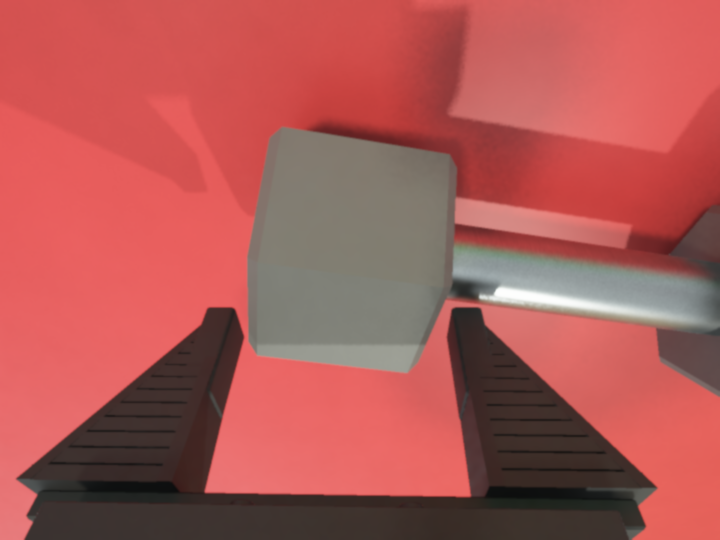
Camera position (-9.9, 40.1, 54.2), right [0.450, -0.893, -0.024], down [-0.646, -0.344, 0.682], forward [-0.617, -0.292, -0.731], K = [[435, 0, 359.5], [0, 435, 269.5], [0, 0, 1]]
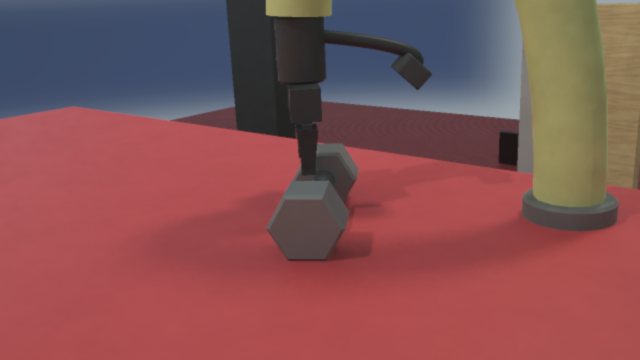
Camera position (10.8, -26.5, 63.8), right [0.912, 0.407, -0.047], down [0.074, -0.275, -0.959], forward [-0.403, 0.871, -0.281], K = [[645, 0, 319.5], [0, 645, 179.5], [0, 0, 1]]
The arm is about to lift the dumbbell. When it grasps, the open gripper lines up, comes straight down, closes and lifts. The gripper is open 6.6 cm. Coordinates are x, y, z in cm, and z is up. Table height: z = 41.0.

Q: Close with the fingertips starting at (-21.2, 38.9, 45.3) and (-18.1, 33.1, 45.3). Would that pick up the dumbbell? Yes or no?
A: No
